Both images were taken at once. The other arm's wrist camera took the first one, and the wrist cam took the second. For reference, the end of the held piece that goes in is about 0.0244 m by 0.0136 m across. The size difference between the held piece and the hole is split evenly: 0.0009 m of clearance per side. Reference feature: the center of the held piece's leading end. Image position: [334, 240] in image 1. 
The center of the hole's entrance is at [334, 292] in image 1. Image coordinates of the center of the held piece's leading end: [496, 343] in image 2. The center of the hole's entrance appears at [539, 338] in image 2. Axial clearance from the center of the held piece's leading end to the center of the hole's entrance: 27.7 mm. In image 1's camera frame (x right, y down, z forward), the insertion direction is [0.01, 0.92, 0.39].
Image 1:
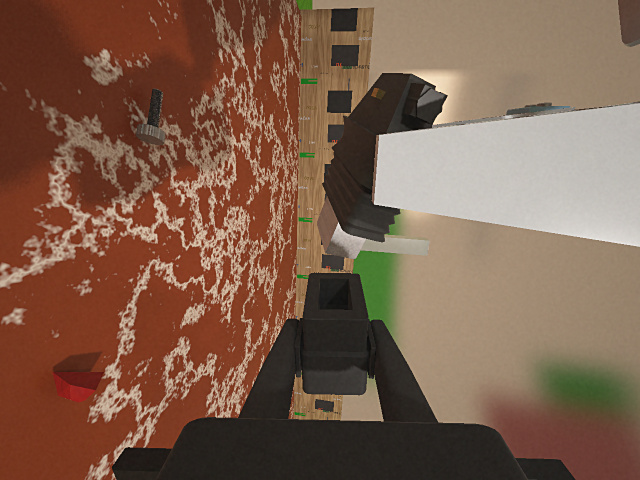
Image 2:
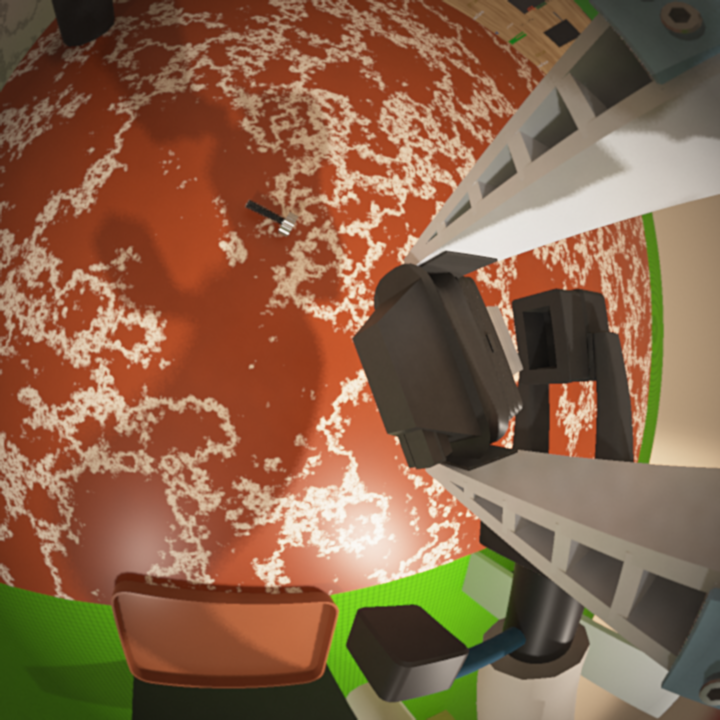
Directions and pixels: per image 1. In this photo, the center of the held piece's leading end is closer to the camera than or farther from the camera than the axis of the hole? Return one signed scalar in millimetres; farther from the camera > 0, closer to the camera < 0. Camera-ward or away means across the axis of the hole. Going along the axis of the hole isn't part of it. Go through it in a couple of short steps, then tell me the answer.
Image 1: tip at [334, 240], hole at [334, 292]
Image 2: tip at [496, 343], hole at [539, 338]
Let g be the gap along the axis, d the offset away from image 1's camera, and s the offset to the right in image 1
s ≈ -0.6 mm
In image 1 it looks 22.5 mm out along the axis: 0.83 g + 0.56 d = 22.5
In image 2 it looks 0.8 mm across the axis (down is positive): -1.0 d - 0.04 s = 0.8
Solving: g = 27.6 mm, d = -0.8 mm
Final answer: -0.8

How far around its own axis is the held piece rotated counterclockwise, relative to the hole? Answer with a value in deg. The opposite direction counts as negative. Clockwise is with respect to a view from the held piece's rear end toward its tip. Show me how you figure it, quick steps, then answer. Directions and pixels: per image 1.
Across its tip, its midline runs from [320, 237] to [347, 243]
Matched to the hole, that would run from [320, 236] to [347, 245]
So it's rolled about 13° counterclockwise
Final answer: 13

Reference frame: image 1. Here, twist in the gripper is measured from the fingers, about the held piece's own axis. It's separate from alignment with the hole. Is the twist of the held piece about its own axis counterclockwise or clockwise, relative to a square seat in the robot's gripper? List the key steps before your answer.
Across its tip, its midline runs from [320, 237] to [347, 243]
Square in the fingers, that would run from [320, 236] to [347, 245]
So it's rolled about 14° counterclockwise
Final answer: Counterclockwise

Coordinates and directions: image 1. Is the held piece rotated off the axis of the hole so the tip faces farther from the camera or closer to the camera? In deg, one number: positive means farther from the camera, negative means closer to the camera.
7

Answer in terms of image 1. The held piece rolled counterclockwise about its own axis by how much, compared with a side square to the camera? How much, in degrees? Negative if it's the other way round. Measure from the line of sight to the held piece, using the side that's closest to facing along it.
24

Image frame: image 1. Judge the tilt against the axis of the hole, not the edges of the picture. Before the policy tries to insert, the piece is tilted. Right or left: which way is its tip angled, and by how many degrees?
Left, 21 degrees

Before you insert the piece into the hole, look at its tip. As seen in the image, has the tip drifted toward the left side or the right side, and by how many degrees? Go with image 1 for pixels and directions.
The left side, 21 degrees
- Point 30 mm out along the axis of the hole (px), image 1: [335, 235]
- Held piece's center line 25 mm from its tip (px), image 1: [357, 189]
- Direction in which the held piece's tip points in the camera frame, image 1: [-0.34, 0.81, 0.47]
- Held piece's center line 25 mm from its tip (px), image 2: [467, 353]
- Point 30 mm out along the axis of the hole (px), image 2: [493, 341]
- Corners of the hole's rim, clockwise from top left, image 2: [522, 311], [549, 305], [557, 368], [529, 370]
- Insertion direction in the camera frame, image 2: [0.91, -0.09, 0.40]
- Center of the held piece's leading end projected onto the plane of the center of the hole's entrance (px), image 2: [538, 340]
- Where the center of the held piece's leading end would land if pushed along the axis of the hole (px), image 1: [333, 293]
